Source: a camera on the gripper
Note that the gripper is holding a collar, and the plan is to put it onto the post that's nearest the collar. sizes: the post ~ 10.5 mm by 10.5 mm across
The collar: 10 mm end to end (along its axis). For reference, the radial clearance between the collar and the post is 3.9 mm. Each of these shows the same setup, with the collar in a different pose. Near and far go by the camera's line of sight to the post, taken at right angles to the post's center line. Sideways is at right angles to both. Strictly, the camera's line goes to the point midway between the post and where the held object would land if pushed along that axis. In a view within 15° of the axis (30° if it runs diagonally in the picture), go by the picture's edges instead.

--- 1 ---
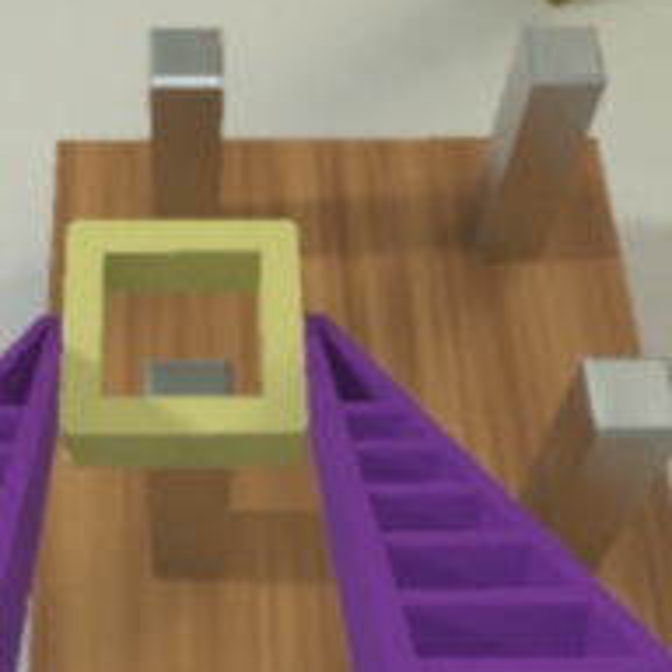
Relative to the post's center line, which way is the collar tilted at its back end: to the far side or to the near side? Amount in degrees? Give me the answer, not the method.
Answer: 1.8 degrees to the near side
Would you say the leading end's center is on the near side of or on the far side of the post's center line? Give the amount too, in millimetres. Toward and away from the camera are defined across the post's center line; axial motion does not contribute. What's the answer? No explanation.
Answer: 2.2 mm to the far side
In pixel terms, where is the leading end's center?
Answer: [182, 360]
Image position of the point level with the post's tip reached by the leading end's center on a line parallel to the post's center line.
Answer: [182, 380]

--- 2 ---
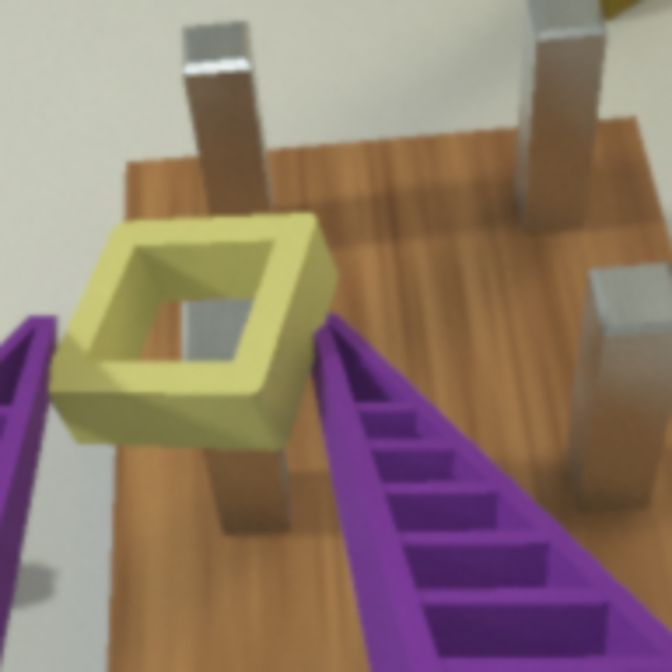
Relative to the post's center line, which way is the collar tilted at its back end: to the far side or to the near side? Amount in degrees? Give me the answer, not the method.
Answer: 11.3 degrees to the far side
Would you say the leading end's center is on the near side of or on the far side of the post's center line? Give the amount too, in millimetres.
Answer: 13.7 mm to the near side
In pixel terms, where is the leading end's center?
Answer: [208, 357]
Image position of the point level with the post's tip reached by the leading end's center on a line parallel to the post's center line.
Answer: [222, 419]

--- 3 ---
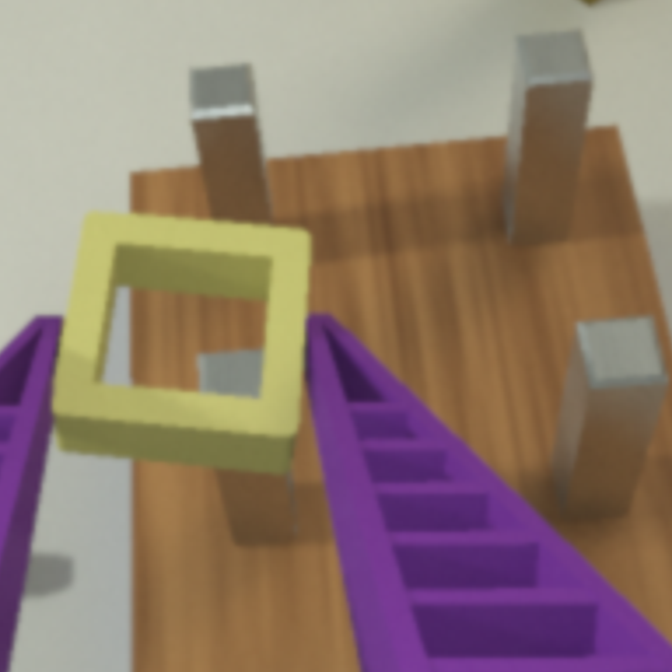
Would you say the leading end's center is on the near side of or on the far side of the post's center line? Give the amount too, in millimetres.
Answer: 12.8 mm to the near side
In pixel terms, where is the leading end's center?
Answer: [185, 360]
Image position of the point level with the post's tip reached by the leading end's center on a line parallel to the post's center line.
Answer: [215, 472]

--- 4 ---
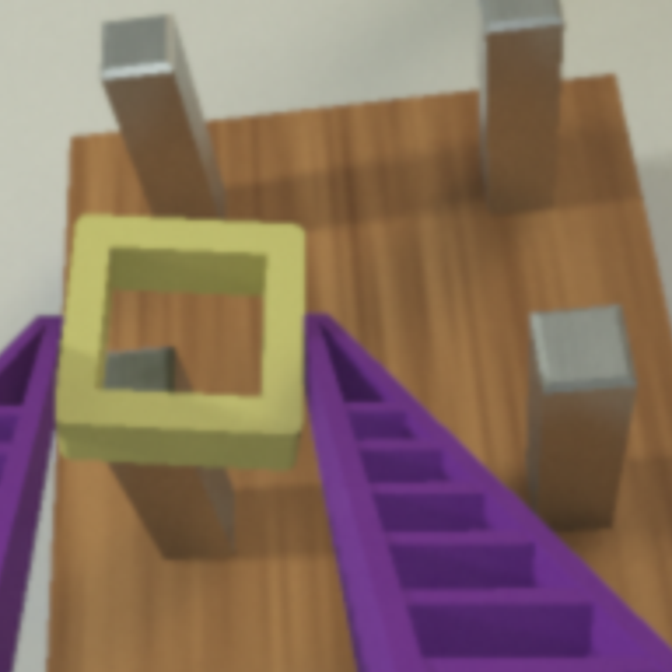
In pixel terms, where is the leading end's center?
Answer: [184, 360]
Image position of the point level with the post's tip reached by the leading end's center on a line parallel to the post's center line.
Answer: [191, 378]

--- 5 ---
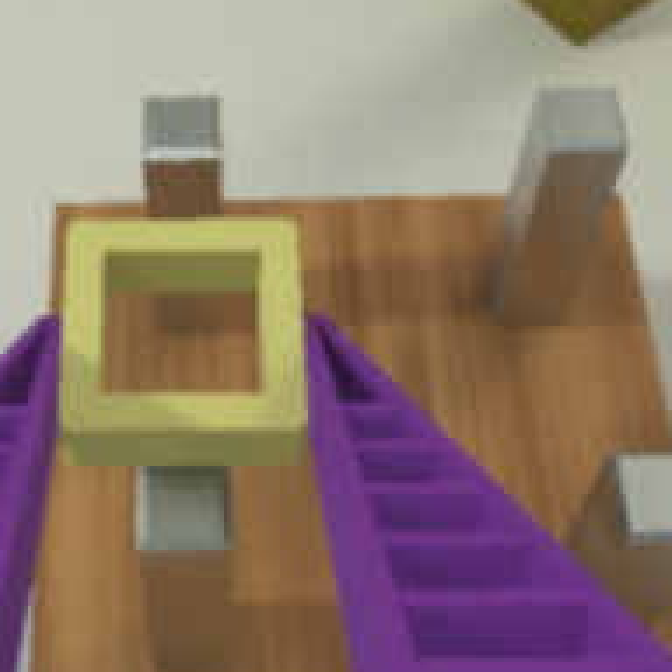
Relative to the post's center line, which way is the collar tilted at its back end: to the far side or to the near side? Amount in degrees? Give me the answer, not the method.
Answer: 0.5 degrees to the near side
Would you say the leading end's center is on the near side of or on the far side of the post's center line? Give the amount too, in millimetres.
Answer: 16.7 mm to the far side
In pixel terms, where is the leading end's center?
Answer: [183, 360]
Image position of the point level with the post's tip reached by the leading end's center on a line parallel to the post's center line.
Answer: [183, 368]

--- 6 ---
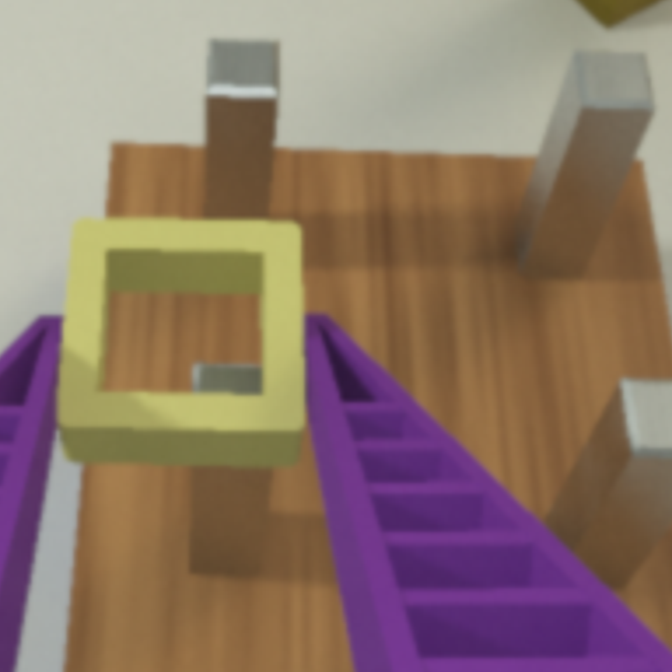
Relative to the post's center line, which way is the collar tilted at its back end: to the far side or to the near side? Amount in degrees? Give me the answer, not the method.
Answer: 0.0 degrees
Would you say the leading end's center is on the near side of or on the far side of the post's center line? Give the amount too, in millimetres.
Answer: 0.2 mm to the near side
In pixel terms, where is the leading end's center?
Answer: [183, 360]
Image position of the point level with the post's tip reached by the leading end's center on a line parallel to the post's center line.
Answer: [183, 398]
